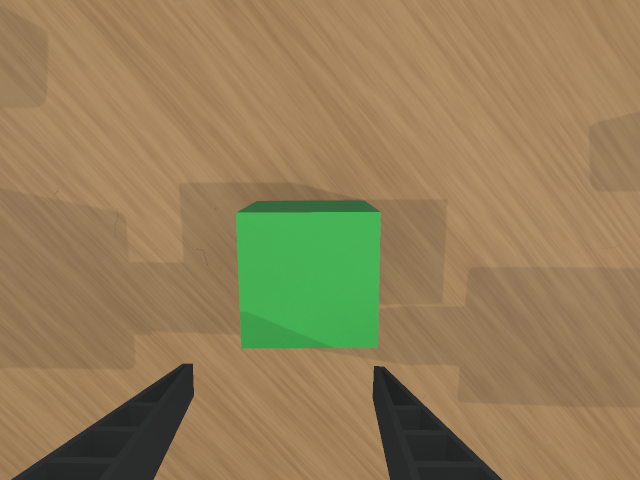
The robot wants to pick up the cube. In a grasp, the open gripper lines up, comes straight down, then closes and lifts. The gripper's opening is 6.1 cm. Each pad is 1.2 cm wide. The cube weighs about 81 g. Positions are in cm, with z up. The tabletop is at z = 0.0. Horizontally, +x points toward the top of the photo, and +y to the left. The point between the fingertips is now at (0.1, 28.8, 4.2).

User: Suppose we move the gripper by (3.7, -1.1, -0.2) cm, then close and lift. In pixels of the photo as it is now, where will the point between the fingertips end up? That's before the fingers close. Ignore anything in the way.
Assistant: (315, 275)

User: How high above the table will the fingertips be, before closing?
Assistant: 4.0 cm

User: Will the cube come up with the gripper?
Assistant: Yes.

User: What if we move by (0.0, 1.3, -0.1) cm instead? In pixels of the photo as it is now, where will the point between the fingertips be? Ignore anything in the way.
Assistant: (246, 379)

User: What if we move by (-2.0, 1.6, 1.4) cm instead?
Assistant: (229, 463)

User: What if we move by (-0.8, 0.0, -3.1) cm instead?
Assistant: (289, 361)

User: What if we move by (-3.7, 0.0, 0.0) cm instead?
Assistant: (285, 477)

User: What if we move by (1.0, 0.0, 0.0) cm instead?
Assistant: (283, 354)

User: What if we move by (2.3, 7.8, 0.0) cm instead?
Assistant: (45, 315)
